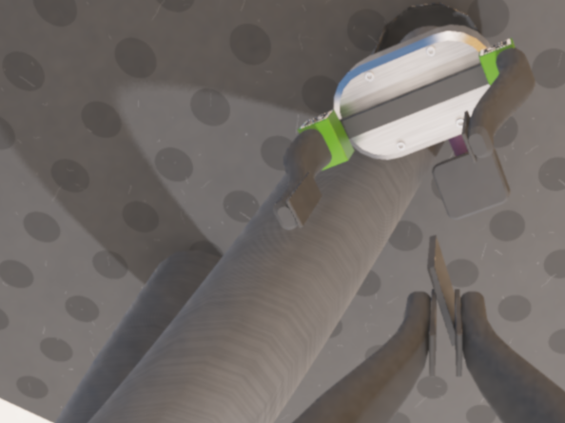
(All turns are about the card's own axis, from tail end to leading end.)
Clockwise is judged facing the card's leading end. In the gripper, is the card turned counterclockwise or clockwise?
Clockwise
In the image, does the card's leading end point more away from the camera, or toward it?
Away
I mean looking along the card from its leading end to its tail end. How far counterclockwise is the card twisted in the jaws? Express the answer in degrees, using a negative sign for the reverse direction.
-17
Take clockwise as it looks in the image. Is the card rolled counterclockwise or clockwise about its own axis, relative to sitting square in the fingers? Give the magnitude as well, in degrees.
Counterclockwise, 17 degrees
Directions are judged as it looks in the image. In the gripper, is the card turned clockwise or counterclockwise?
Counterclockwise
